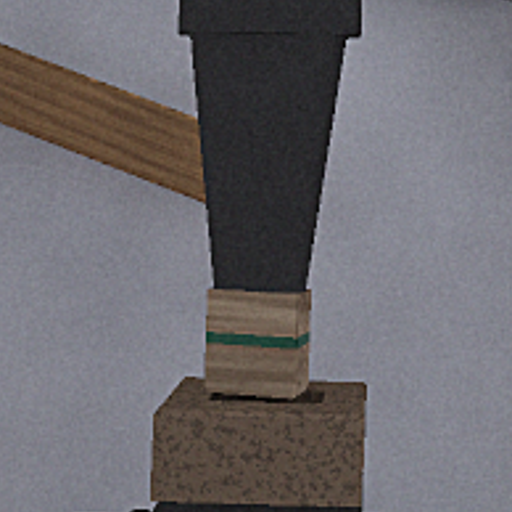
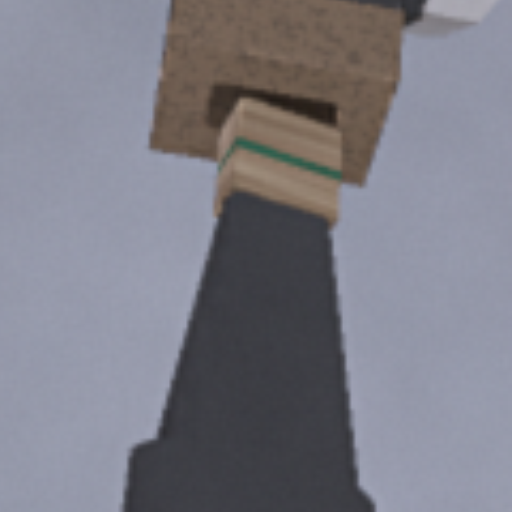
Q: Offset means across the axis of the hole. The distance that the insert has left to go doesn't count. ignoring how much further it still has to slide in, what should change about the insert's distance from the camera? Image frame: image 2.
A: make it closer
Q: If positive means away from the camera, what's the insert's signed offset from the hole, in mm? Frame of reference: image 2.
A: +1 mm
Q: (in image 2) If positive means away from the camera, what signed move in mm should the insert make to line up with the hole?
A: -1 mm
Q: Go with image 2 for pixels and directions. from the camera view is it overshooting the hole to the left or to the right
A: to the right
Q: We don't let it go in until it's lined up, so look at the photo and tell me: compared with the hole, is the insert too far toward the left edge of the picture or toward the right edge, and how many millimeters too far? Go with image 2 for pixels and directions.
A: Toward the right edge, 1 mm
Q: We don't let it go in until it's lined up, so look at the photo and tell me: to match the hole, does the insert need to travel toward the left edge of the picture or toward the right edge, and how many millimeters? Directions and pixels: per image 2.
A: Toward the left edge, 1 mm
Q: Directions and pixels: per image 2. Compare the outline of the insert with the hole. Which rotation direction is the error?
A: Clockwise
